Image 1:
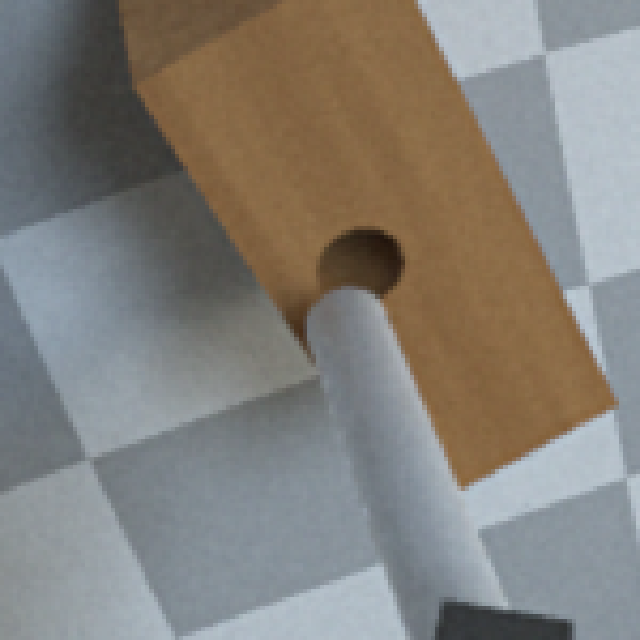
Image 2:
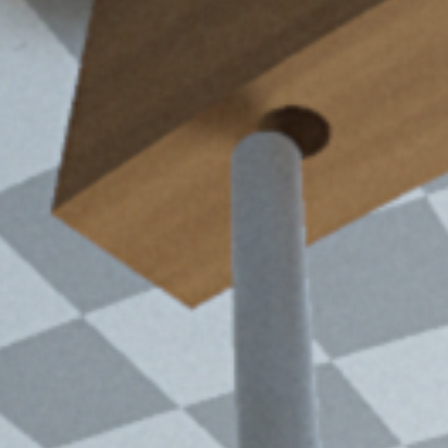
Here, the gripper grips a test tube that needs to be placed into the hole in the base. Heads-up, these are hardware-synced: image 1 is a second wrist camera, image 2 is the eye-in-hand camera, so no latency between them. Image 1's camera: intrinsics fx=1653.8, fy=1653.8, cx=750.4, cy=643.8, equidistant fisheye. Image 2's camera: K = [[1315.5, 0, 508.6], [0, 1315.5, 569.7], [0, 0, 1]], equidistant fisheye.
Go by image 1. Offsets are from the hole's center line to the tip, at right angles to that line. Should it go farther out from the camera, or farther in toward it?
Farther in toward the camera, 2 mm.
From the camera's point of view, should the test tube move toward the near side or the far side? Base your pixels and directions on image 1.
Toward the near side.
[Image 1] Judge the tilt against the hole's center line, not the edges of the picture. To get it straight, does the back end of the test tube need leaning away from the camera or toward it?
Away from the camera
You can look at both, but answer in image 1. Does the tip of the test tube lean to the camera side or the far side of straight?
It leans to the far side, by 4°.
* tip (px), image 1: (344, 321)
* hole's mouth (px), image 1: (360, 267)
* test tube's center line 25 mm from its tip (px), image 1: (384, 430)
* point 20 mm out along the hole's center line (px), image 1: (396, 355)
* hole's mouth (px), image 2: (292, 133)
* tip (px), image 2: (265, 155)
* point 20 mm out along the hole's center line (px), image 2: (288, 238)
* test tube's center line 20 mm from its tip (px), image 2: (269, 261)
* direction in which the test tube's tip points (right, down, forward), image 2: [-0.14, -0.87, 0.48]
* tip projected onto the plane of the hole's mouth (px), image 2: (267, 120)
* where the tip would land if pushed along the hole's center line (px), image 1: (333, 291)
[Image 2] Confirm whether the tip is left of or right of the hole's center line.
left
